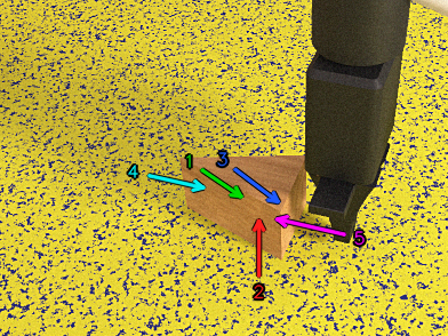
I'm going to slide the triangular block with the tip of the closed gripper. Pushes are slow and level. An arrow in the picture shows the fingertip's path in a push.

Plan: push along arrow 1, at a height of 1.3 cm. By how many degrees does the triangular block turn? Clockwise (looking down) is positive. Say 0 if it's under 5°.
-30
